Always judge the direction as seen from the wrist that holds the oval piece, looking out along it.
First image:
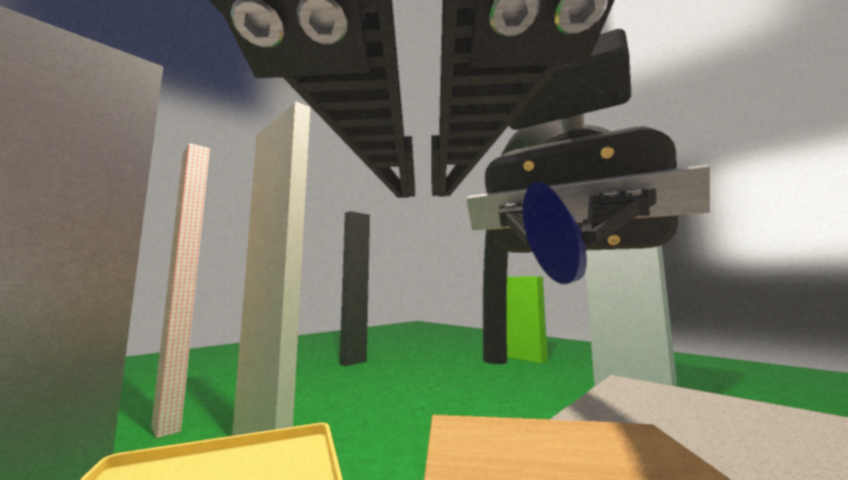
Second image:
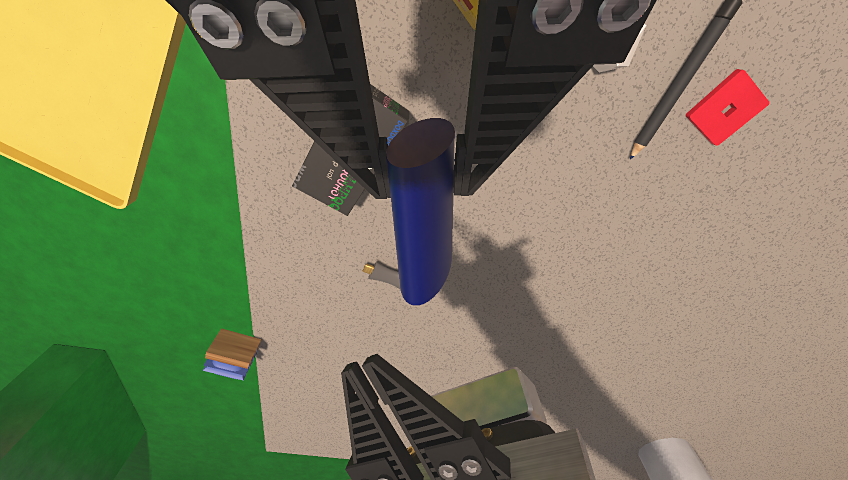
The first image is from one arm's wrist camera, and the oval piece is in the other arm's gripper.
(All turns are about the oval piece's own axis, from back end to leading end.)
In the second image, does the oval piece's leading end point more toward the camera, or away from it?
away

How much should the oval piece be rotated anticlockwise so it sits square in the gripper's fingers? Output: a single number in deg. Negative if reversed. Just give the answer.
14
